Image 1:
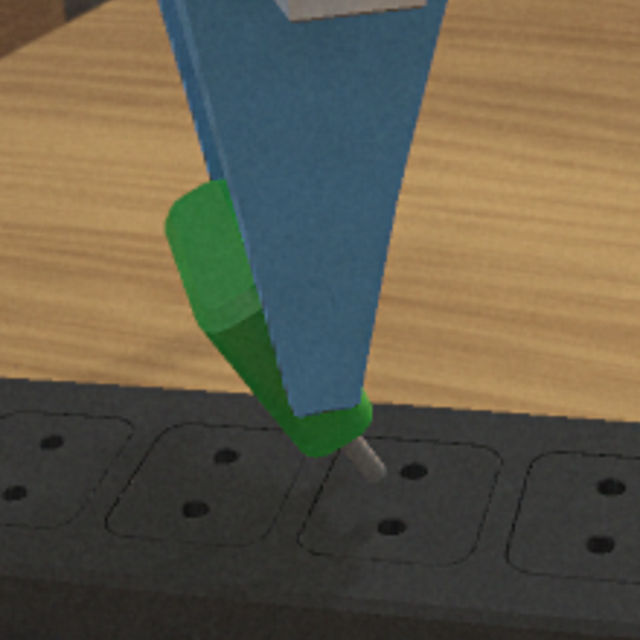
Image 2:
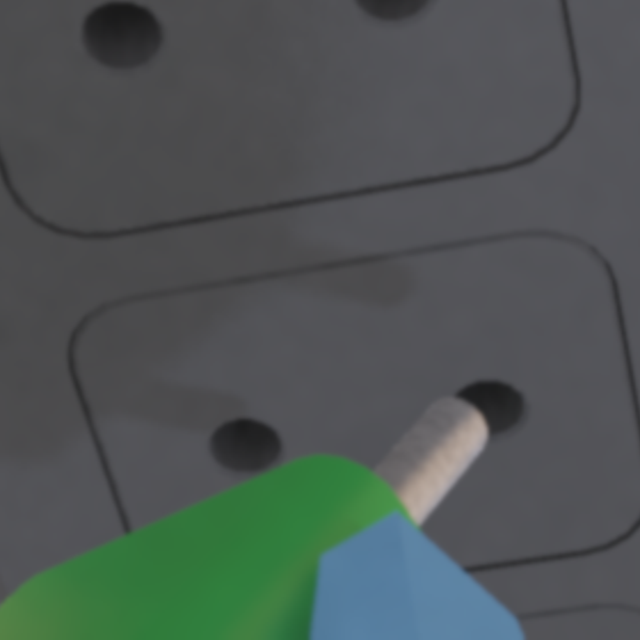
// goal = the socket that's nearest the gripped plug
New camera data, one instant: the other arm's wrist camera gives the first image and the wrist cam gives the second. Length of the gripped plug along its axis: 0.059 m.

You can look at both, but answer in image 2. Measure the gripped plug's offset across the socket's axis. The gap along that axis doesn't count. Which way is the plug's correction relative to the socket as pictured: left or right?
Right
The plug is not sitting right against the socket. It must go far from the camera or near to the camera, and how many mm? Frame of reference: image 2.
Far from the camera, by 8 mm.
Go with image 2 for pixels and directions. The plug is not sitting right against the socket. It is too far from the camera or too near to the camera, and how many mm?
Too near to the camera, by 8 mm.
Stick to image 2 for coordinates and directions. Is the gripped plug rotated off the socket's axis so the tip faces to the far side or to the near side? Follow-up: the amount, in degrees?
12.9 degrees to the far side
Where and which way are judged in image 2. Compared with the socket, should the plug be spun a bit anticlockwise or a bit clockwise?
clockwise
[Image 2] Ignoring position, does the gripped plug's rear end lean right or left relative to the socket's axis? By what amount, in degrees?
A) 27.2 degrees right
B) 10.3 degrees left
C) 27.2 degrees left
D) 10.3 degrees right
C
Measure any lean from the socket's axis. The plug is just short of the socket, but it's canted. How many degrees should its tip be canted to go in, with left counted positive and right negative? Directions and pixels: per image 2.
+27.2°
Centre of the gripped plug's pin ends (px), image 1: (360, 439)
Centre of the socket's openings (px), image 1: (402, 497)
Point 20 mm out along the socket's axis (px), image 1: (397, 407)
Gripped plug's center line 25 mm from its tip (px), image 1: (302, 363)
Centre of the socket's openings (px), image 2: (365, 430)
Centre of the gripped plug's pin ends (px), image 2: (358, 466)
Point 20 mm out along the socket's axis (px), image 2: (375, 631)
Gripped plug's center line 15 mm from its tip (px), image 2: (258, 578)
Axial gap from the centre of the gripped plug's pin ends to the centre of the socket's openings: 0.012 m
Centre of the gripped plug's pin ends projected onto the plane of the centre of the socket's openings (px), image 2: (353, 353)
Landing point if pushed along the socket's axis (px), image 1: (364, 492)
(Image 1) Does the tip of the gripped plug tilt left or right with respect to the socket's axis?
Right
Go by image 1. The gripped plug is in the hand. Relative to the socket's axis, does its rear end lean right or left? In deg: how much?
21.6 degrees left
